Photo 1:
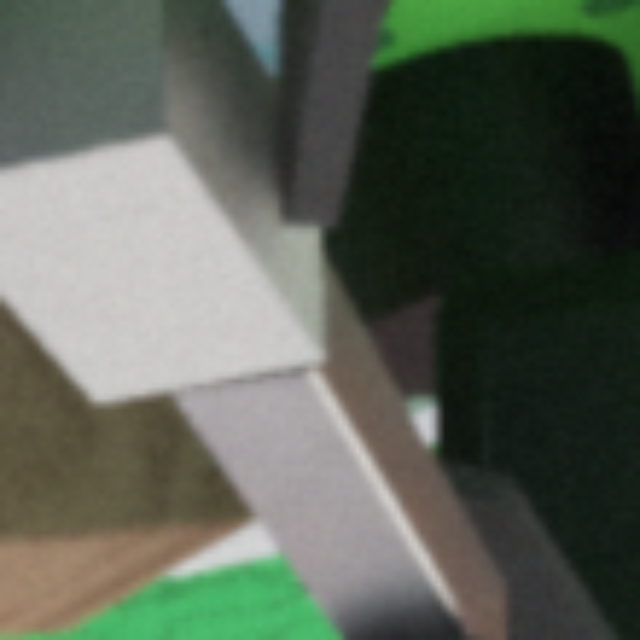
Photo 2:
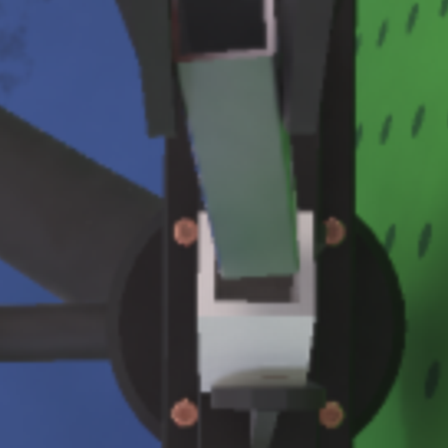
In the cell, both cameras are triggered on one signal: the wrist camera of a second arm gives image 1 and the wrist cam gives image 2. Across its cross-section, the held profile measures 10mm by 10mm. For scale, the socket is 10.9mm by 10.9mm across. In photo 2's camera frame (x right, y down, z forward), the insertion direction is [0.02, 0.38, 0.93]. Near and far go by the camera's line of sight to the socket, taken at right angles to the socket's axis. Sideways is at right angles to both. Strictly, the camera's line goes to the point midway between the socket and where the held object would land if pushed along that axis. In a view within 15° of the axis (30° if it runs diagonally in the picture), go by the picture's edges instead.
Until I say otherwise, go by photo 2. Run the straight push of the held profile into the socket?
Not yet. Tilt the held profile's tail end 5.3 degrees right, pivoting on its leading end. Then slide it straight in.

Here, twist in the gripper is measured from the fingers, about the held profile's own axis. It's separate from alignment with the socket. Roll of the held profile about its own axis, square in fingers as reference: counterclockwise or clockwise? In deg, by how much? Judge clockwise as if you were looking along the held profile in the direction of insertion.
0.0 degrees
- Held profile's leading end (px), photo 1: [243, 316]
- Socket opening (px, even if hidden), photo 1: [206, 275]
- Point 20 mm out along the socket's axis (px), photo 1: [303, 407]
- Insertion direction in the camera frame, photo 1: [-0.38, -0.34, -0.86]
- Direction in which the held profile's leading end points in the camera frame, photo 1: [-0.38, -0.42, -0.82]
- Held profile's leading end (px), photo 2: [258, 239]
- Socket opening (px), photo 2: [256, 263]
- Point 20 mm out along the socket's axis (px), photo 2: [259, 190]
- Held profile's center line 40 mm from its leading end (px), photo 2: [230, 67]
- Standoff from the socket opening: 6 mm
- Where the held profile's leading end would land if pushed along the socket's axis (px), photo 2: [257, 261]
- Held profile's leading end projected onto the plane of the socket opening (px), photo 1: [210, 271]
